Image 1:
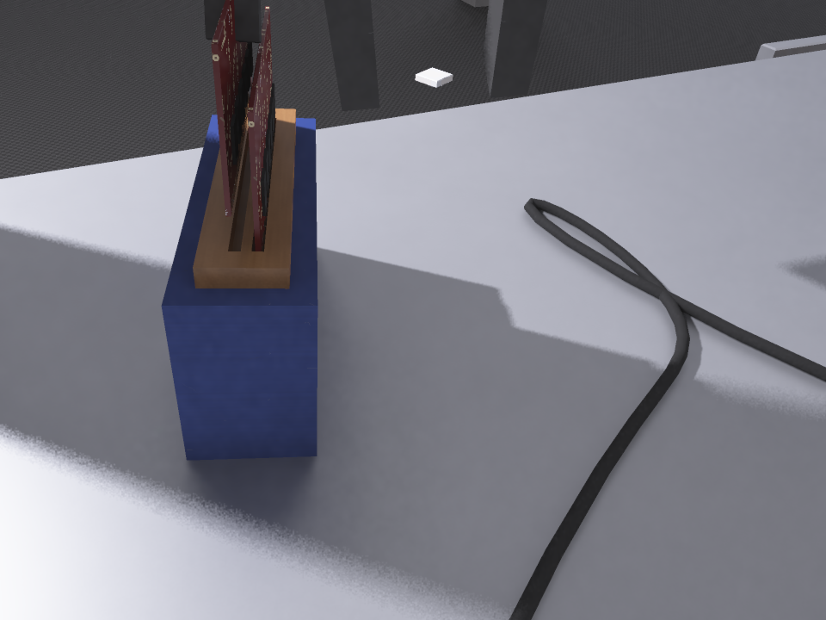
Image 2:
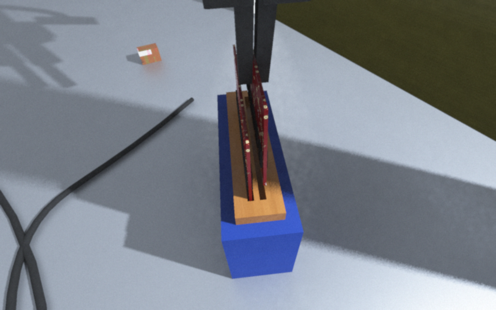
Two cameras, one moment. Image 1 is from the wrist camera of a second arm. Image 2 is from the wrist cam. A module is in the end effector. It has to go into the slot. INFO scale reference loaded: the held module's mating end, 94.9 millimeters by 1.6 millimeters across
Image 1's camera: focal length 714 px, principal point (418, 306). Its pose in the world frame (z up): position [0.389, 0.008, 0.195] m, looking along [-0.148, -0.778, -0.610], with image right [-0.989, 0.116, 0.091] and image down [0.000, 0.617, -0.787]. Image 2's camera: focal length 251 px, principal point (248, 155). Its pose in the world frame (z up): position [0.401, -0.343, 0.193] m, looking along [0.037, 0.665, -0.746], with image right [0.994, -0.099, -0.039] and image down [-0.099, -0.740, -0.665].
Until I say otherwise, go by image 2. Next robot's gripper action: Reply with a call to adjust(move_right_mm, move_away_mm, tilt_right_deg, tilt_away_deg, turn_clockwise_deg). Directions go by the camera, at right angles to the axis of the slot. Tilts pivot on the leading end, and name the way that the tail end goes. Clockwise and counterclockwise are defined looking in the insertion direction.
adjust(-0.9, -0.5, 0, 0, 0)
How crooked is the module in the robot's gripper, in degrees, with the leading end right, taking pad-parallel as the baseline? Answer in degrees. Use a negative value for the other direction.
0
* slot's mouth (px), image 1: (245, 174)
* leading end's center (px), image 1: (241, 144)
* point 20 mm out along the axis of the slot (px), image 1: (242, 119)
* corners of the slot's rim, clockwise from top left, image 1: (249, 117), (259, 117), (240, 250), (228, 250)
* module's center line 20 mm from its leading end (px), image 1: (237, 86)
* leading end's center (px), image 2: (254, 125)
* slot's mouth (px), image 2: (253, 138)
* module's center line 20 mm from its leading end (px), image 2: (253, 99)
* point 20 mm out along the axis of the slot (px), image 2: (252, 115)
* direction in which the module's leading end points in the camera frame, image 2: [0.04, 0.66, 0.75]
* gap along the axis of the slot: 11 mm
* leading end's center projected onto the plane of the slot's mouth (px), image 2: (254, 137)
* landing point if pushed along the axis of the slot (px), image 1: (243, 174)
